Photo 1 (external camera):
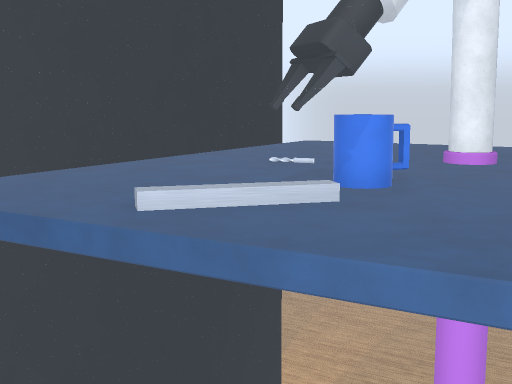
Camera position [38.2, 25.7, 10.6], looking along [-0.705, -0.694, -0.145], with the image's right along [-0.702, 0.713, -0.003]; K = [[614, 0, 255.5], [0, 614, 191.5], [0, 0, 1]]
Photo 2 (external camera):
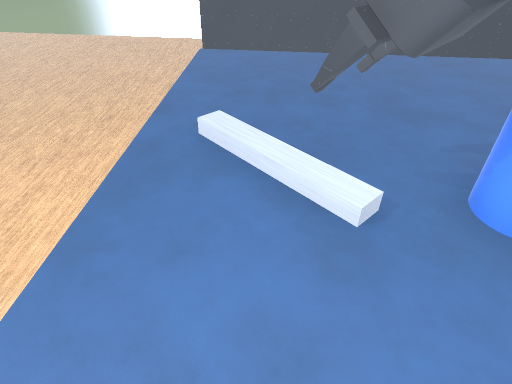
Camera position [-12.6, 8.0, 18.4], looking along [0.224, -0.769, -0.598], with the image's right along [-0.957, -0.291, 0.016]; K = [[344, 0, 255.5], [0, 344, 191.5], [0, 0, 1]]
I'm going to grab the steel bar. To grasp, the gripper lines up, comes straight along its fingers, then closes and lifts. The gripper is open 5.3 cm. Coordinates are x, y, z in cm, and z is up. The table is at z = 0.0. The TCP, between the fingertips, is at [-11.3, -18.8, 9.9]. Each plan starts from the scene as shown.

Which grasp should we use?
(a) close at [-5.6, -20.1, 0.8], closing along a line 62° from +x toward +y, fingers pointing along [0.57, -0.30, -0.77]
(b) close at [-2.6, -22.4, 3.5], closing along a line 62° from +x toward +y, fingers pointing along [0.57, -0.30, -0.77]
(a)

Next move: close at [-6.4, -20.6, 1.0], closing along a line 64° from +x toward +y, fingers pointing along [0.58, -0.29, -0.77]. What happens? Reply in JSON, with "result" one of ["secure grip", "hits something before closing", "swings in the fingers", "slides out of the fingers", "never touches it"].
{"result": "secure grip"}

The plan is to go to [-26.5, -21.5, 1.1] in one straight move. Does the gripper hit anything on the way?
Yes
